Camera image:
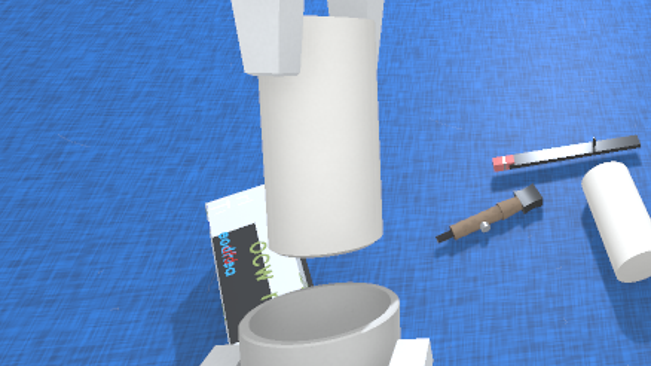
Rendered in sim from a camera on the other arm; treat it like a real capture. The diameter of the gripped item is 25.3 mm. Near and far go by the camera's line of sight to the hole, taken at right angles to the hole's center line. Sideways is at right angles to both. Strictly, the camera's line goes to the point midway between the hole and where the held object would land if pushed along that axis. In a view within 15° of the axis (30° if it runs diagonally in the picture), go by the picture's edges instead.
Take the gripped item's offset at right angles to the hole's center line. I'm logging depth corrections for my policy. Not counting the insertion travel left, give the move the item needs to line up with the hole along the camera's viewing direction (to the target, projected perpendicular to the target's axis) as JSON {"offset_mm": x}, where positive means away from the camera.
{"offset_mm": -21}
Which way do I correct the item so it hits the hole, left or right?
left
